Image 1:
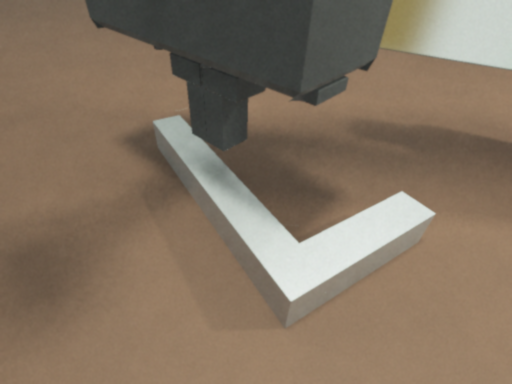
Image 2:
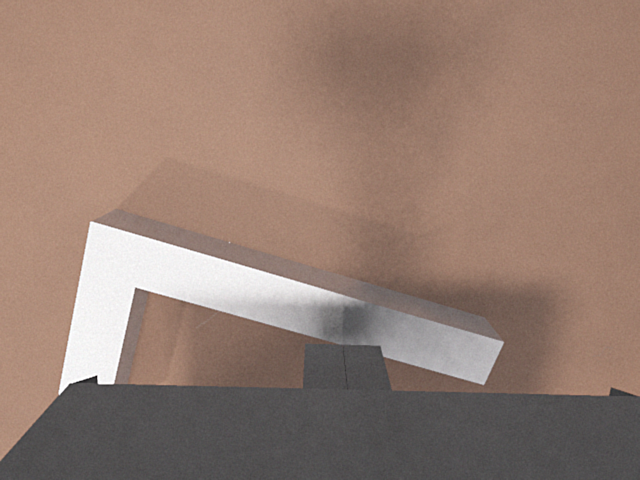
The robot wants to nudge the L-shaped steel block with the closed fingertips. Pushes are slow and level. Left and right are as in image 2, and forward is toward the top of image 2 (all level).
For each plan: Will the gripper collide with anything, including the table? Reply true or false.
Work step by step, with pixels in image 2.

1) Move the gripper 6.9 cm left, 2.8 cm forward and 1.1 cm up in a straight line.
Path of the gripper's tip: [341, 365] to [138, 308]
Height above the table: 3.2 cm to 4.3 cm
Nothing is in the way.
Answer: false
